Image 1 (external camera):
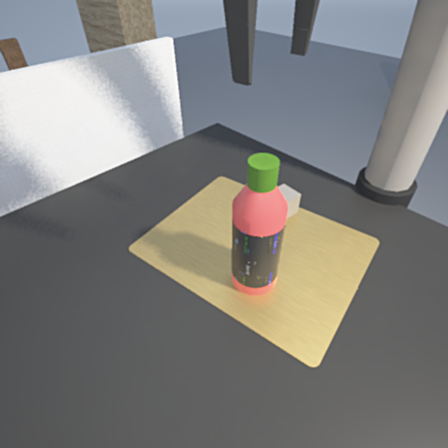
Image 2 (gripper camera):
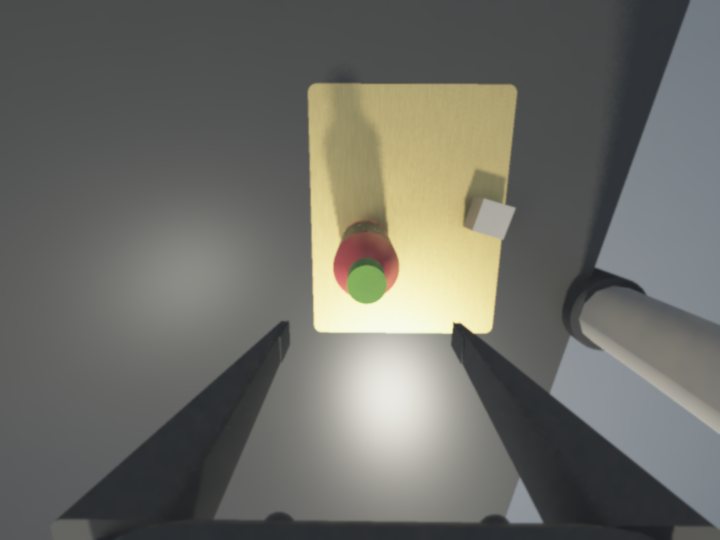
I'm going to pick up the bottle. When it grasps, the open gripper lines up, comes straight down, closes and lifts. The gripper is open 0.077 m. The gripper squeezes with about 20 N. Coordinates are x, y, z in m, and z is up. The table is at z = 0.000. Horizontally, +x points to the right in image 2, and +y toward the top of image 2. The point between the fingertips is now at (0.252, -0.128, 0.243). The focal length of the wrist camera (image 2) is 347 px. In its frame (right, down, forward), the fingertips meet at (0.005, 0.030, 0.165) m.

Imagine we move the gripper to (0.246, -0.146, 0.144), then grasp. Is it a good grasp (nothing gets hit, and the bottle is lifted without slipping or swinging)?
No
